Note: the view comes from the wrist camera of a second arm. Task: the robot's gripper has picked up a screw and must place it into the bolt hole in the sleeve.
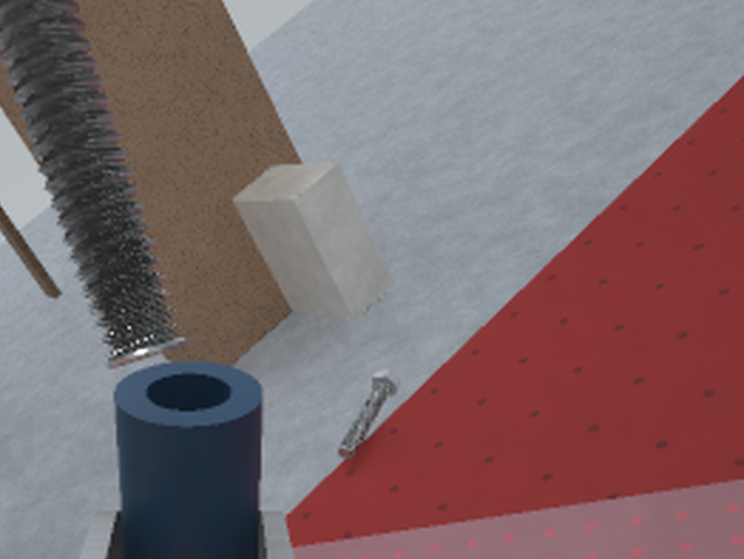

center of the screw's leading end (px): (147, 357)
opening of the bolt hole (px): (188, 391)
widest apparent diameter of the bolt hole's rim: 86 px
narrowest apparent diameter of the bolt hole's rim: 37 px
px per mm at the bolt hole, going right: 8.2
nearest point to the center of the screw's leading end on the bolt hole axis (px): (187, 340)
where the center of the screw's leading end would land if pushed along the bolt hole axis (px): (149, 410)
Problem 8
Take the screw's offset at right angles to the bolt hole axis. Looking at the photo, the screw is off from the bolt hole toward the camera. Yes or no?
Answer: Yes
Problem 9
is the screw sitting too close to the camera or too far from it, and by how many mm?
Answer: too close to the camera, 5 mm
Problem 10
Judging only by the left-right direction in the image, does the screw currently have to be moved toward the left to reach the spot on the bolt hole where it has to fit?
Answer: No
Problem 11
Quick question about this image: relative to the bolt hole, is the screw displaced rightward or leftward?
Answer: It's displaced leftward.
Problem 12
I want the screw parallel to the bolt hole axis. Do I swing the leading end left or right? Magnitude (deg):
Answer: 16.7° left
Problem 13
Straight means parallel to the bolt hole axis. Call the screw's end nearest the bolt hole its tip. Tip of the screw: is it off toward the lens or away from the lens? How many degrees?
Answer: Toward the lens, 23.1°
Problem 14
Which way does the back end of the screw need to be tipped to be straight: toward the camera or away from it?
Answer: The back end needs to be tipped toward the camera.
